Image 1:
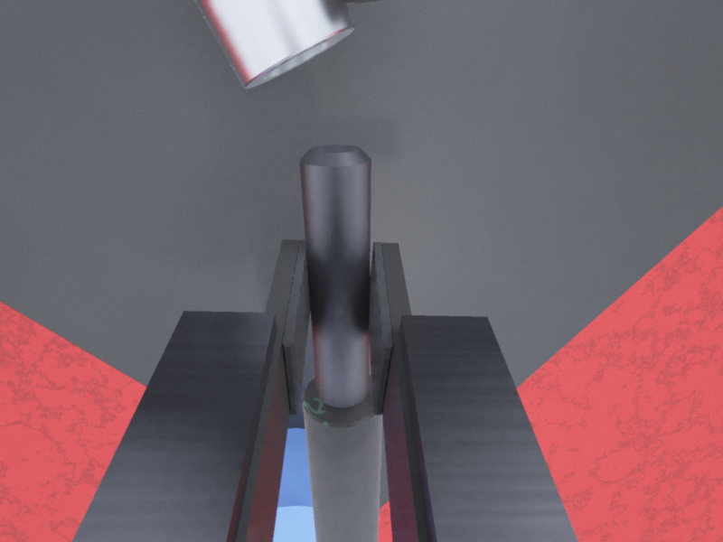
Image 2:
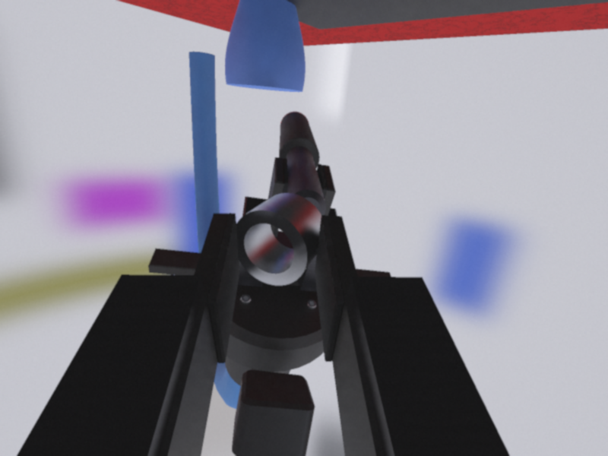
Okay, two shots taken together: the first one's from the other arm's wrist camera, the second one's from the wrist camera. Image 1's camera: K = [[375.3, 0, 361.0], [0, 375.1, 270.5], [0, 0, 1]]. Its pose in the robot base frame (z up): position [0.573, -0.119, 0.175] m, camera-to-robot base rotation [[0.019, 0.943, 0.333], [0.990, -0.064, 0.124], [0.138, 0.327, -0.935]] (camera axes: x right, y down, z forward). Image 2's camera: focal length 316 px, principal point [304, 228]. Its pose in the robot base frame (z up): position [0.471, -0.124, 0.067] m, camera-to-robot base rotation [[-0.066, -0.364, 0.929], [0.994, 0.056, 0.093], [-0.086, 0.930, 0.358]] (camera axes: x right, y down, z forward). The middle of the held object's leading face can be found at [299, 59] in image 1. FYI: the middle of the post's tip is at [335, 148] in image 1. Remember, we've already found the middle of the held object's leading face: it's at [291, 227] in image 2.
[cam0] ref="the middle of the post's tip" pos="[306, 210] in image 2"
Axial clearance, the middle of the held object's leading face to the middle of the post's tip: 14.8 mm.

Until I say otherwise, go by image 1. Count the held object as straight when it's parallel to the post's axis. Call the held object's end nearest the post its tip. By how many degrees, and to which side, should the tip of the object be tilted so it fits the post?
25.3° to the left

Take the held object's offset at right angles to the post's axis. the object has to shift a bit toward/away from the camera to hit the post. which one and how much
toward, 0.8 mm

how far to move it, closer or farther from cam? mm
closer, 0.8 mm
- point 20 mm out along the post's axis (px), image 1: [331, 23]
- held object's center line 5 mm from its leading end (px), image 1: [284, 28]
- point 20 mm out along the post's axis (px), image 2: [311, 240]
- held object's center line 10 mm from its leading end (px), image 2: [277, 241]
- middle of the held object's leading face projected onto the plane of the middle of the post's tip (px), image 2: [290, 206]
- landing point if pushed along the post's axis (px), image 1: [305, 148]

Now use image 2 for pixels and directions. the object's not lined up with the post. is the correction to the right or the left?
to the right

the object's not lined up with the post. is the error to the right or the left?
to the left
